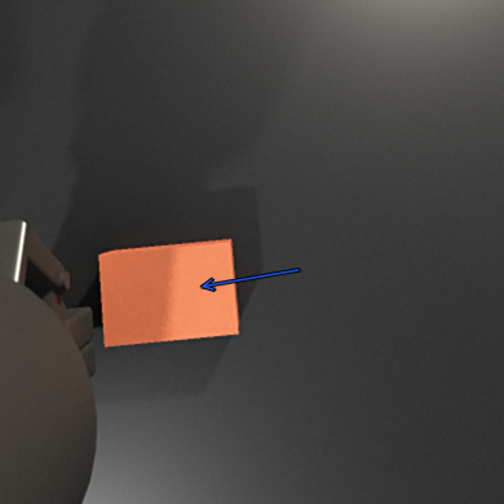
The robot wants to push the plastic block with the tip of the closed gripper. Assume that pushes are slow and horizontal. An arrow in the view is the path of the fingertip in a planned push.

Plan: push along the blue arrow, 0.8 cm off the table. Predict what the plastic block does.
It slides along with almost no turn.
